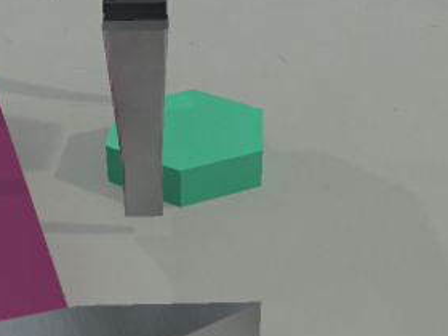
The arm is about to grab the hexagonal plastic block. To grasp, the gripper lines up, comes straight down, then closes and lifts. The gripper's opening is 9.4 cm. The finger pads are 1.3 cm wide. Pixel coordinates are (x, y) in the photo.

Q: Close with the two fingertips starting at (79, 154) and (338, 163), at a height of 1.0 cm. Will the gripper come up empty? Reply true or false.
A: false
